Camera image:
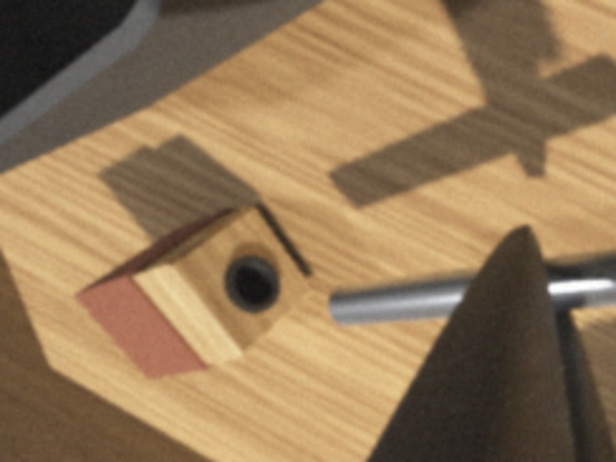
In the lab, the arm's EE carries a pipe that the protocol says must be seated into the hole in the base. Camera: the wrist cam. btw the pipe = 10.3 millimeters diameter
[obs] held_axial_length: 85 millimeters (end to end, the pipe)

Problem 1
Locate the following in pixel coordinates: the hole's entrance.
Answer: (254, 283)
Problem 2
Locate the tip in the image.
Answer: (346, 305)
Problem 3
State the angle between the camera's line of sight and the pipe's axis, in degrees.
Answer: 37
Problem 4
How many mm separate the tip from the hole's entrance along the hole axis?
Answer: 38.8 mm
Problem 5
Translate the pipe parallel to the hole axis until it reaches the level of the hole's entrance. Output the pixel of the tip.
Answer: (254, 325)
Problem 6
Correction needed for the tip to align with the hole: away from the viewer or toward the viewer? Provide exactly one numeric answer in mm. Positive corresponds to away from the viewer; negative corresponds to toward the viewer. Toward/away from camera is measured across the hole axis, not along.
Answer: +3.6
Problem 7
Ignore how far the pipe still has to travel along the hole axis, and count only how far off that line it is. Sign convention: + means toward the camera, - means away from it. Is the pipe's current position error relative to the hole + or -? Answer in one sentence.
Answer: The error is +.
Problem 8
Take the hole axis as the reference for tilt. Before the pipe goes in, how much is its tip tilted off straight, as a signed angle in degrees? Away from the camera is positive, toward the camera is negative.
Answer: +3°
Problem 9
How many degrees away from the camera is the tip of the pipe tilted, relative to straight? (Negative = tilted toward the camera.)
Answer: 3°
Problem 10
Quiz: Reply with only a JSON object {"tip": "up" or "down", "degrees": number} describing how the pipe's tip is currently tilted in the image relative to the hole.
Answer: {"tip": "up", "degrees": 4}
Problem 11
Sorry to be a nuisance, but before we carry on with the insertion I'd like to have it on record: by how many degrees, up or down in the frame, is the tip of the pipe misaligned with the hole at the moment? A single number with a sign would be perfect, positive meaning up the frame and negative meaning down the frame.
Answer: +4°
